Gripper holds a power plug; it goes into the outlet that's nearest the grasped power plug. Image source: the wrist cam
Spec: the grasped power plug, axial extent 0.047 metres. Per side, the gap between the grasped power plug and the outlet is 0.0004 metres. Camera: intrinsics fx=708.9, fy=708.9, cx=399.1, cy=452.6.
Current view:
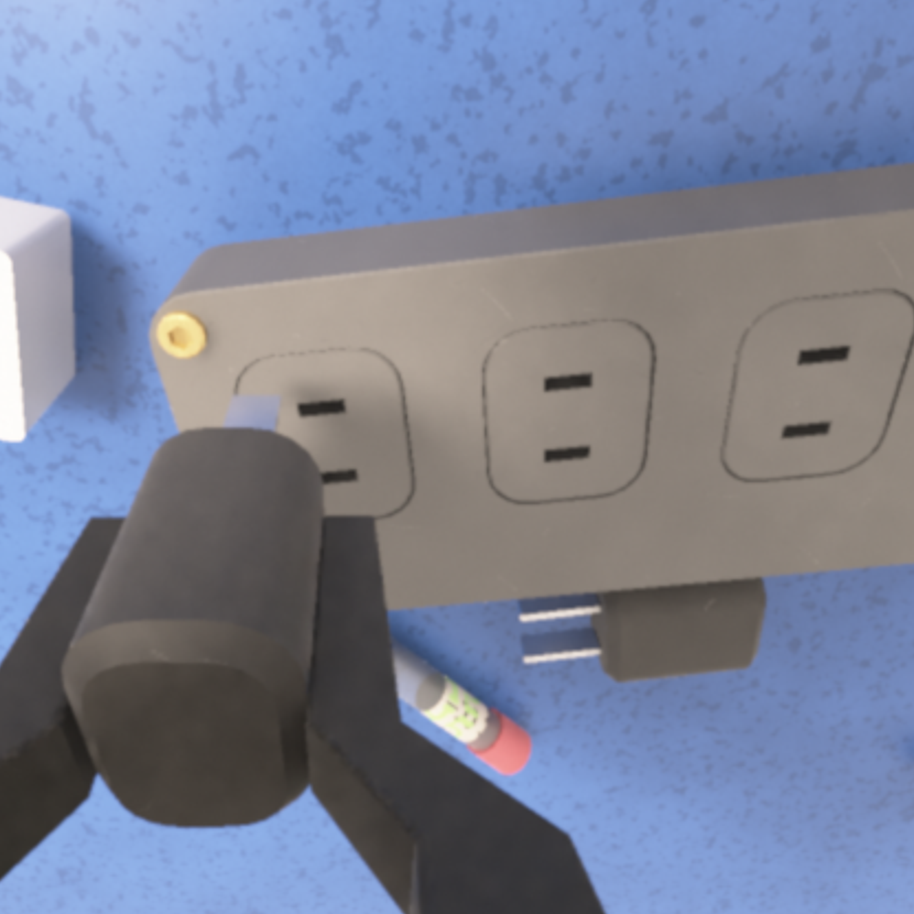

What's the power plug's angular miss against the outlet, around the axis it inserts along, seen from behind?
8 degrees clockwise
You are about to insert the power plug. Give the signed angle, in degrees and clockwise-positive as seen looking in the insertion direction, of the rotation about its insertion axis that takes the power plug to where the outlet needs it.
-8°
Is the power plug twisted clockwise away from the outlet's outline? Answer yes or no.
Yes
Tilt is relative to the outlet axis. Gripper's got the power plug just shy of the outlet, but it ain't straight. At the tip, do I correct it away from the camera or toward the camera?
Away
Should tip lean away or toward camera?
away
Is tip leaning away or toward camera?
toward
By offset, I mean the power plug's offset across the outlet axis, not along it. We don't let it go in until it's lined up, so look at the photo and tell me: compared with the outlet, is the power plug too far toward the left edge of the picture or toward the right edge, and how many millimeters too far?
Toward the left edge, 9.5 mm
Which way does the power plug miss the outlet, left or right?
left
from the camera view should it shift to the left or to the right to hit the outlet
to the right
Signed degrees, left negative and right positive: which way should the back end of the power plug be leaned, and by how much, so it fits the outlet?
-2°
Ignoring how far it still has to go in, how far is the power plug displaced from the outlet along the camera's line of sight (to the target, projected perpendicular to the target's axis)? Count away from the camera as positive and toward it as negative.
-5.2 mm
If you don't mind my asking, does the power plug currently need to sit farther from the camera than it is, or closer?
farther
